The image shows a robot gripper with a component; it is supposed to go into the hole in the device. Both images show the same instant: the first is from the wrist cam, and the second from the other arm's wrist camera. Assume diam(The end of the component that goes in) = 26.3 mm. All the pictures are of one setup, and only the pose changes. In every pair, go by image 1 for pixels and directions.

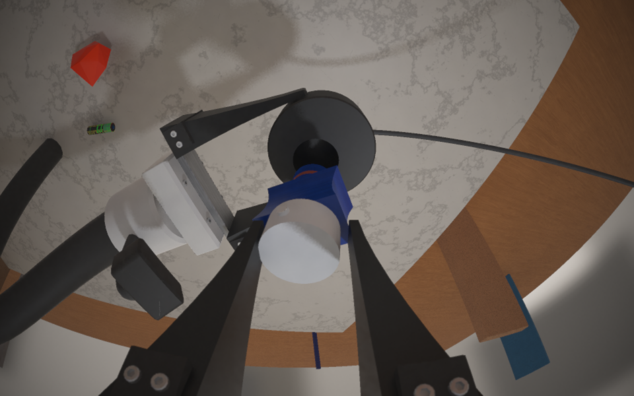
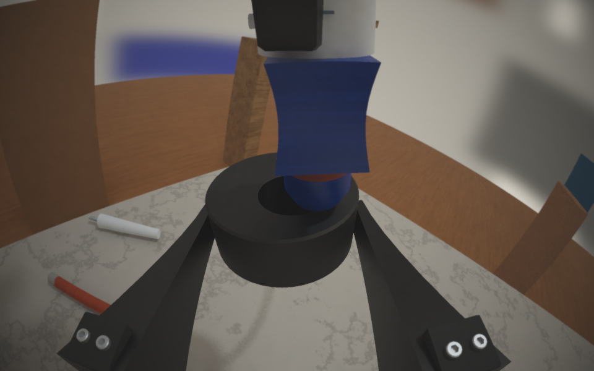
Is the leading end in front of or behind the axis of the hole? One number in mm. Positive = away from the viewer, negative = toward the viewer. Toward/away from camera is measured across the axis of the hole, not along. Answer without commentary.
12

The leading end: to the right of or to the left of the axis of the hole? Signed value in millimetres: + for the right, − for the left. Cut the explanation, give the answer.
-1

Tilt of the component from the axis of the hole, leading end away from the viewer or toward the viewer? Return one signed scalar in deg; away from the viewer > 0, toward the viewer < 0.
-0.3

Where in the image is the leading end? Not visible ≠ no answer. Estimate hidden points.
[314, 178]

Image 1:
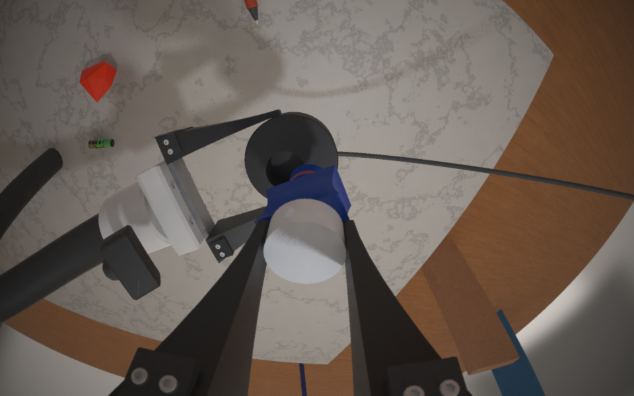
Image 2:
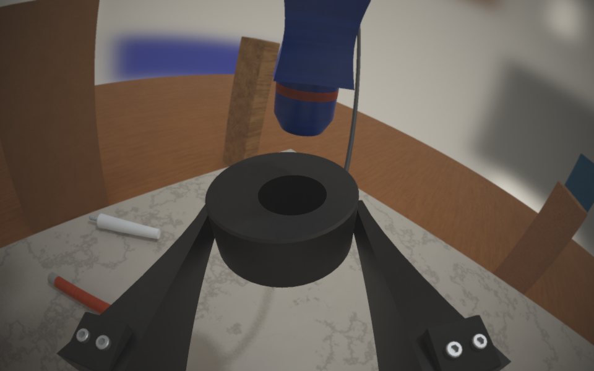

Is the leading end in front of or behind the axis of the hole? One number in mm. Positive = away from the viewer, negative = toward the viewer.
-6

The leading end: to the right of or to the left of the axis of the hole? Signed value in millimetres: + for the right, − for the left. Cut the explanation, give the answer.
18

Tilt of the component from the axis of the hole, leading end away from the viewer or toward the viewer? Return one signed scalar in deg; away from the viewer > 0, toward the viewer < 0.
-8.0

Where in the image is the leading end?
[310, 178]

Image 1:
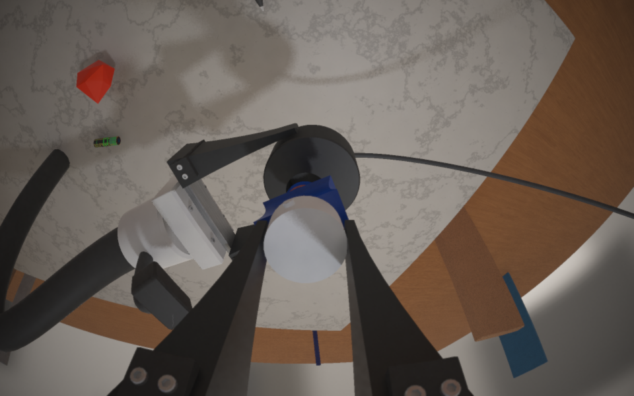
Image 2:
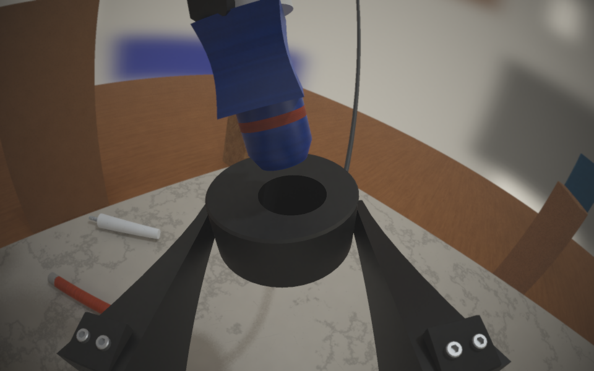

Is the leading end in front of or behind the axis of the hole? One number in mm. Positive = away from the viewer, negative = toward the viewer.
-3

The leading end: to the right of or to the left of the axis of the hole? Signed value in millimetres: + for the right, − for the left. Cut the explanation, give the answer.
0

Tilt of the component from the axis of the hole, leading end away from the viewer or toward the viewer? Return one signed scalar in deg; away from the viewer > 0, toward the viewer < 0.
14.7

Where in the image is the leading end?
[305, 198]

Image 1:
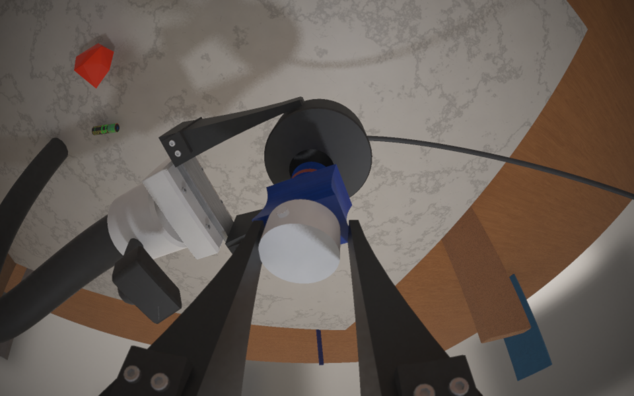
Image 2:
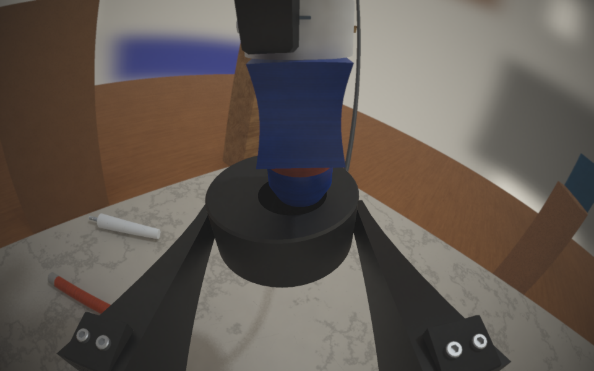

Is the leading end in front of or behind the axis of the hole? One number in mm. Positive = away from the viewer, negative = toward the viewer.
3

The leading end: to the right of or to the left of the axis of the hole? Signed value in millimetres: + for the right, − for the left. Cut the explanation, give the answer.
1

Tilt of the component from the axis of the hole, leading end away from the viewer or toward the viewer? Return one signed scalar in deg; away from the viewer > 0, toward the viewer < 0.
-1.2

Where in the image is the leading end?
[312, 176]

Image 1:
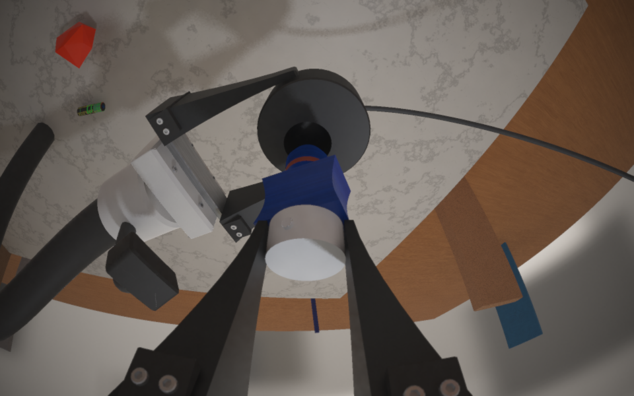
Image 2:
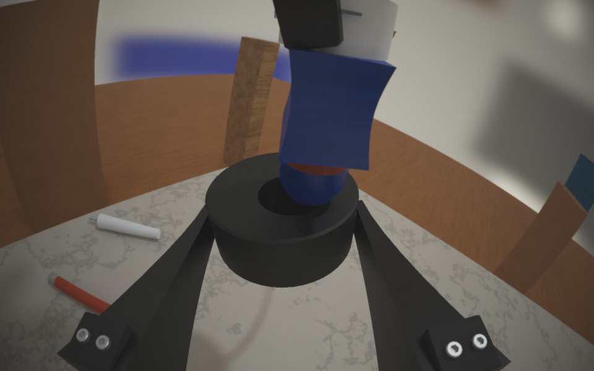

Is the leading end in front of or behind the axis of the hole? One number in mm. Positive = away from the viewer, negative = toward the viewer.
8

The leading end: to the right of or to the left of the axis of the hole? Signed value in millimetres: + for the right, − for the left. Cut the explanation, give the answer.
1

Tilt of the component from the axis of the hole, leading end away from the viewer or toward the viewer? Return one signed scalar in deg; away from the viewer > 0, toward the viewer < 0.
-7.8

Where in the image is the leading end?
[307, 157]
